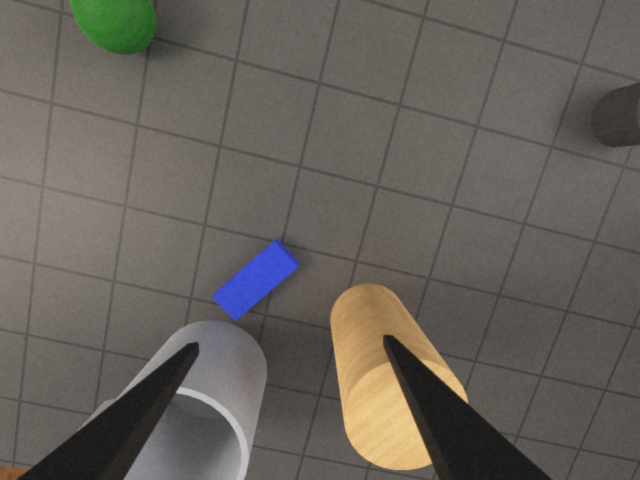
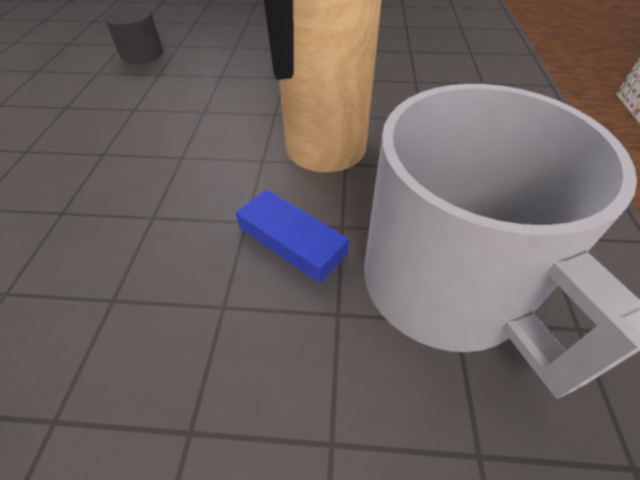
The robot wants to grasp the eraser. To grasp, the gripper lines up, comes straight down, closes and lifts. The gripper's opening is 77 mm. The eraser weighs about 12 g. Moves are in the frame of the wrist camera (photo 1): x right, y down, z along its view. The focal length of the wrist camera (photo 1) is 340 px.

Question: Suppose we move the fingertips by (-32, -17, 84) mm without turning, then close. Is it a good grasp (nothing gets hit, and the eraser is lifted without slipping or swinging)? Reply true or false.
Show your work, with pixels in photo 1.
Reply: Open fingertips: (195, 281) and (311, 277)
Their height above the table: 8 mm
Way in: clear.
The fingers overlap it by 4 mm from their tips.
Width at the pads: 40 mm
Once gripped, the pads press on it about 15° from head-on.
Weight: about 12 g
Center of mass: (256, 279), 1 mm horizontally from the middle of where it's gripped
The pads can hold that.
Answer: true

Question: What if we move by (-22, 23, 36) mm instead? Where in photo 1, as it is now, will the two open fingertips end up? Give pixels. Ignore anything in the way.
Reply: (182, 370) and (329, 364)

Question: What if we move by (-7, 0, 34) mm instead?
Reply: (209, 326) and (358, 321)

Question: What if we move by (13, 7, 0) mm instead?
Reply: (229, 363) and (413, 356)

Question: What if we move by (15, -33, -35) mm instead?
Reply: (208, 277) and (451, 269)
